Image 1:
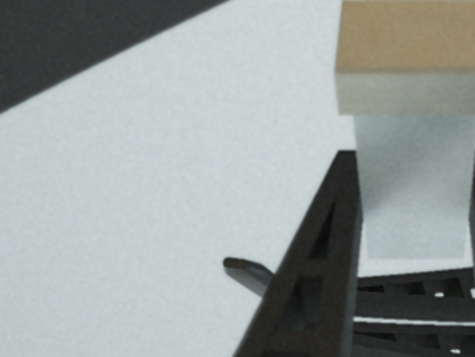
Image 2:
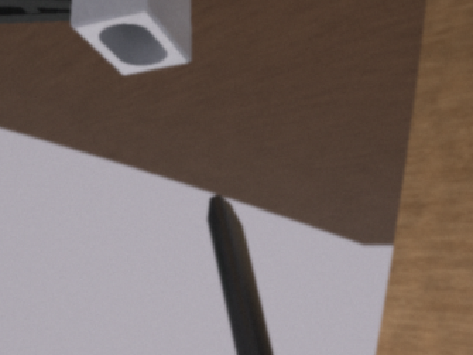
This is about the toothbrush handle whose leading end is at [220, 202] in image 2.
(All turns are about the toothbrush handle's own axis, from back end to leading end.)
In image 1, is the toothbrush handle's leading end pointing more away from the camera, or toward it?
toward

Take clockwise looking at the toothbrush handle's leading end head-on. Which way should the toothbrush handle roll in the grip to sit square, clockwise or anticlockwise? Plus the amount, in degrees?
anticlockwise, 23 degrees
